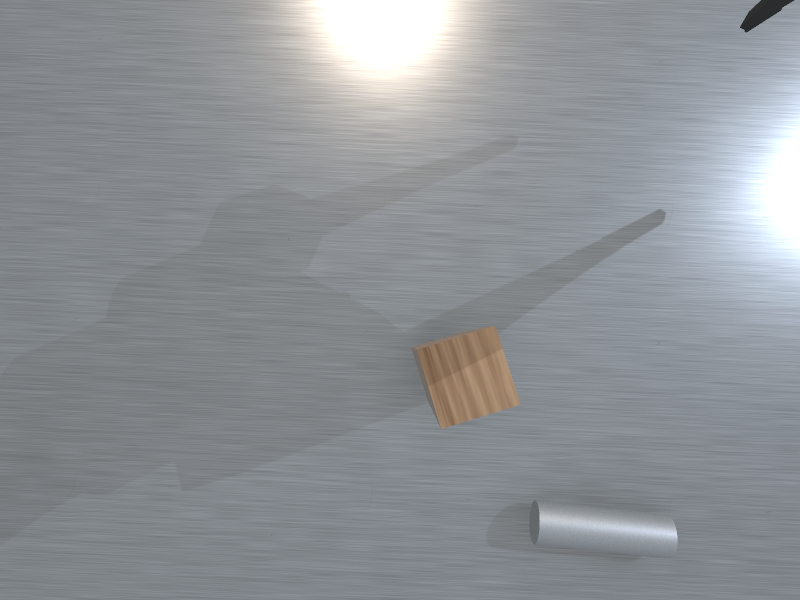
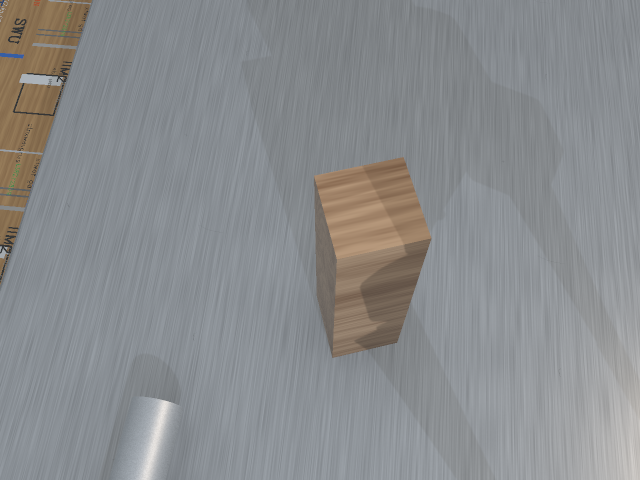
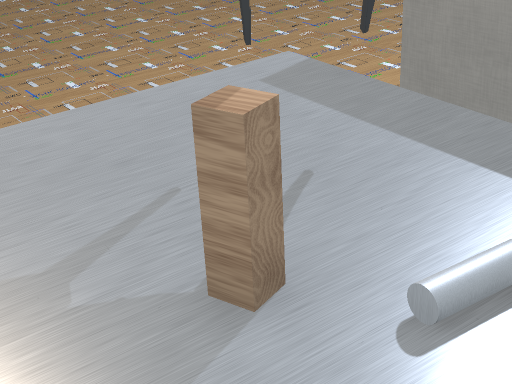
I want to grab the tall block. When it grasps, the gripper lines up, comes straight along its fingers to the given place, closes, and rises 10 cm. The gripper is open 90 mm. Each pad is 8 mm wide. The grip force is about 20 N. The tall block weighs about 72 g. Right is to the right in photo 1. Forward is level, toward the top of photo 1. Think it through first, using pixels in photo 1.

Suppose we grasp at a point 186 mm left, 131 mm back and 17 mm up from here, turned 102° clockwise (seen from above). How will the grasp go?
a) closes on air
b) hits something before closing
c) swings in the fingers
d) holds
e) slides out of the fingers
Open fingertips: [374, 435] and [509, 267]
Their height above the table: 102 mm
Way in: clear.
The fingers overlap it by 15 mm from their tips.
They meet a corner or a slope.
That's too steep for friction to hold.
Answer: e
